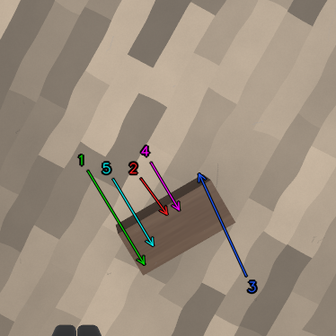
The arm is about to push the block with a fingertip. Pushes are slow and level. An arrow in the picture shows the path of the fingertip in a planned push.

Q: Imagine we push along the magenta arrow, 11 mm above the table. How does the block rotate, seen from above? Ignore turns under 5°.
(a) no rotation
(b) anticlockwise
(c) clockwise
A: c
